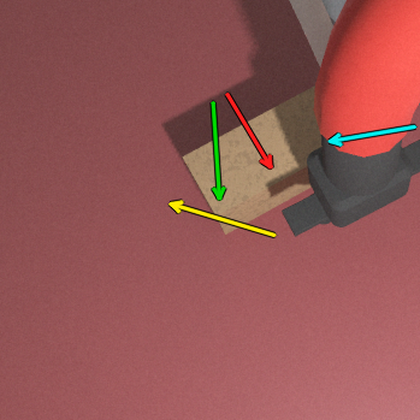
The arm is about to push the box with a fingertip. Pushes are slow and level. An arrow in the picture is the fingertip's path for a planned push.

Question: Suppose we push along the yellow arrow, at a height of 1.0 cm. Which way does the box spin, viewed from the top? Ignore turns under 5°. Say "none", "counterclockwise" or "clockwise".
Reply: clockwise
